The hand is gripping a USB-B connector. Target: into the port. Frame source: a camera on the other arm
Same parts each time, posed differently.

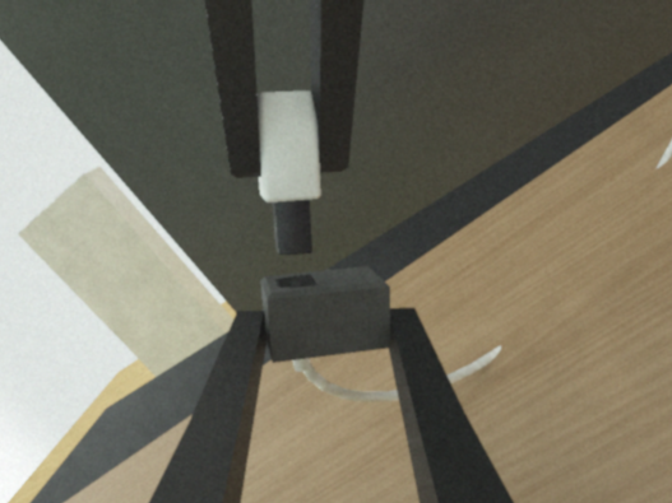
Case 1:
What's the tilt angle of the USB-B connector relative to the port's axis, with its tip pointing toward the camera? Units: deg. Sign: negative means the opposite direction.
0

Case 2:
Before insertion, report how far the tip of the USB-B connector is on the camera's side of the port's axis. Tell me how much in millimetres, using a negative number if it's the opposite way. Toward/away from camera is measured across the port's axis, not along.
0

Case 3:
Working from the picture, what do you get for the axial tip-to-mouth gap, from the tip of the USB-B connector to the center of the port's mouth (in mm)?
7 mm

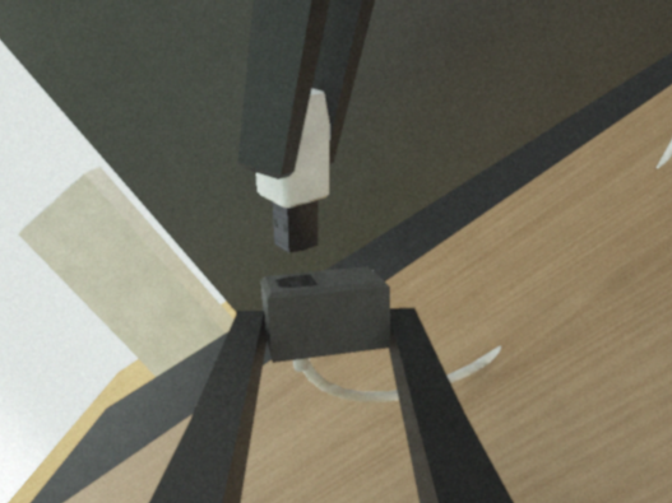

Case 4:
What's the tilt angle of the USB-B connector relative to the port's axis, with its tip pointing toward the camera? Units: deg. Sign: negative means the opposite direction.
-14

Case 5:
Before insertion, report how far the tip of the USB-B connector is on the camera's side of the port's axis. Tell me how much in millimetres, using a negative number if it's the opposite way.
-2

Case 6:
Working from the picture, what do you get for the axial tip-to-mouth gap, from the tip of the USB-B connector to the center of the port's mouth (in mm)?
8 mm

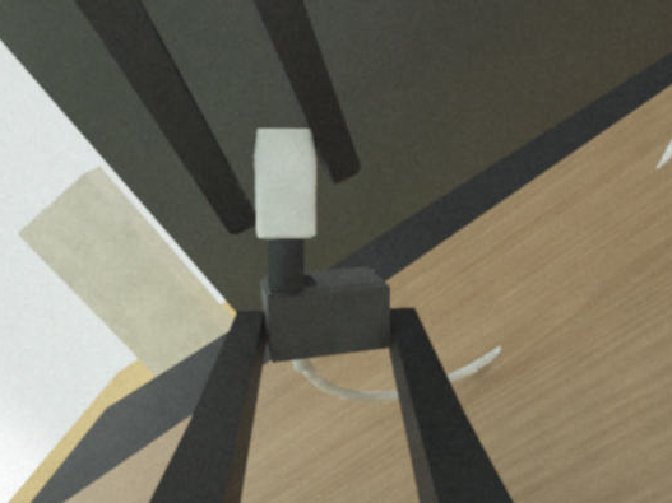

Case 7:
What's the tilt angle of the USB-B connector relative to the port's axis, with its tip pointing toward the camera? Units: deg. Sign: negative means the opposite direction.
1

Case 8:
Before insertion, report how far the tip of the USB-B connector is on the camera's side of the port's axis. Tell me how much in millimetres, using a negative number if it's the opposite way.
5

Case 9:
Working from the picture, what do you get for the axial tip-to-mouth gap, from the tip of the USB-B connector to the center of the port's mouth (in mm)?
0 mm

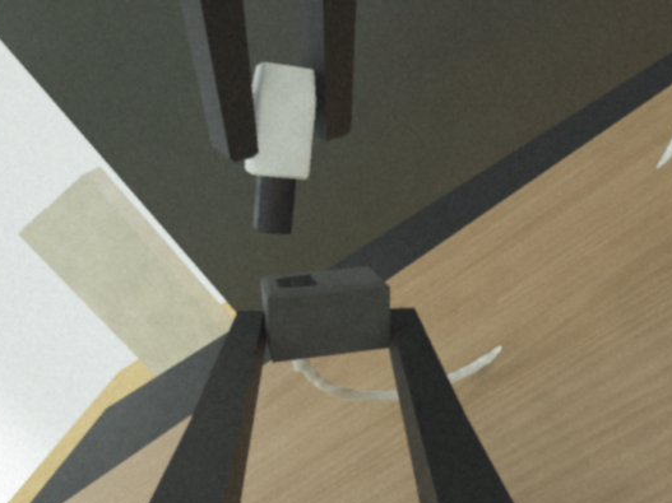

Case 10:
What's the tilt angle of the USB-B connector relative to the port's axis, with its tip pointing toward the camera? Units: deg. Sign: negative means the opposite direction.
1

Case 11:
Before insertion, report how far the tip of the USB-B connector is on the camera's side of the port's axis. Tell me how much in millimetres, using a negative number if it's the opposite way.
1

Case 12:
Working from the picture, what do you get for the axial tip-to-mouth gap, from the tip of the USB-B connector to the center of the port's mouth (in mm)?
12 mm

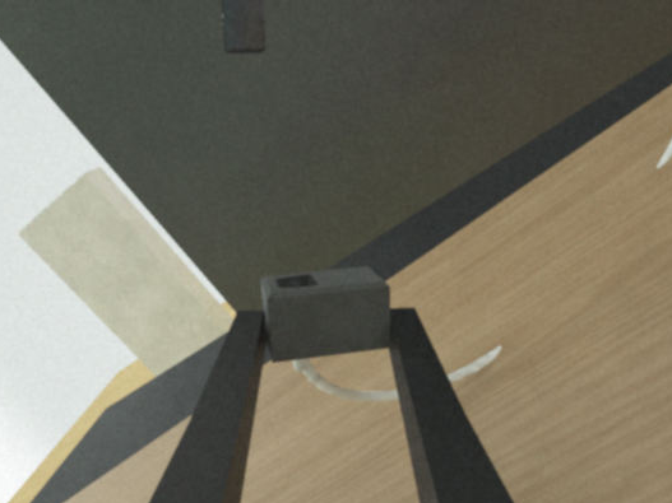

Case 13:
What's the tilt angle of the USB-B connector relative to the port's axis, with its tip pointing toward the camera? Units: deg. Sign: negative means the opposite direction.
-2

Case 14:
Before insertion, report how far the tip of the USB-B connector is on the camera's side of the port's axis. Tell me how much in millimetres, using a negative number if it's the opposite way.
5

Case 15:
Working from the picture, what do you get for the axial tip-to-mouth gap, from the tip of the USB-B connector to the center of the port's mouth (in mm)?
48 mm

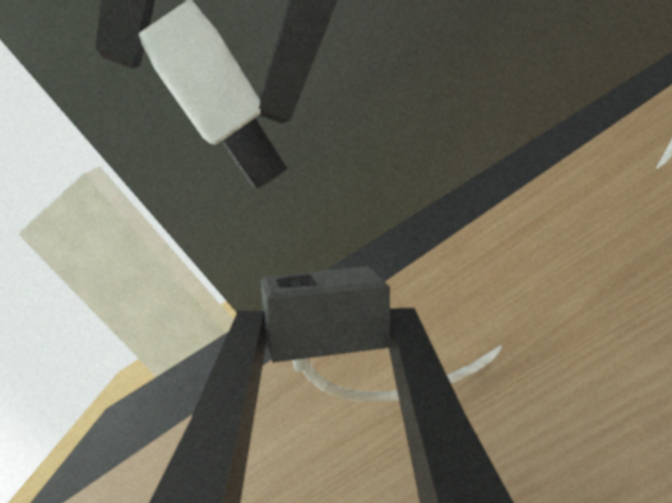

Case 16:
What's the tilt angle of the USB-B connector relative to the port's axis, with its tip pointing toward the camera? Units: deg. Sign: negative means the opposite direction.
-13

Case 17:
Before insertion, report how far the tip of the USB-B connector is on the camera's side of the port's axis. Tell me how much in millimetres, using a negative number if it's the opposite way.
6

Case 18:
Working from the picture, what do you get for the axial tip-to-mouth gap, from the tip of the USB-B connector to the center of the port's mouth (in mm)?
24 mm

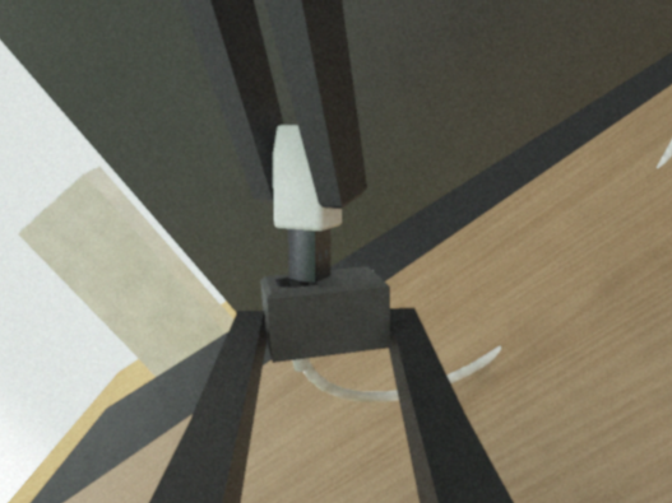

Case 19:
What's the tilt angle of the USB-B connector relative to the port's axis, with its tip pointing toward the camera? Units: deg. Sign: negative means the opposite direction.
3

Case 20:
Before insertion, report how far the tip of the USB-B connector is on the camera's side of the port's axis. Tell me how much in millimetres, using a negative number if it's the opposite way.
0

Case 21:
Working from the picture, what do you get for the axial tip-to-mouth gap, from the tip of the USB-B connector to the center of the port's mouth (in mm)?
0 mm
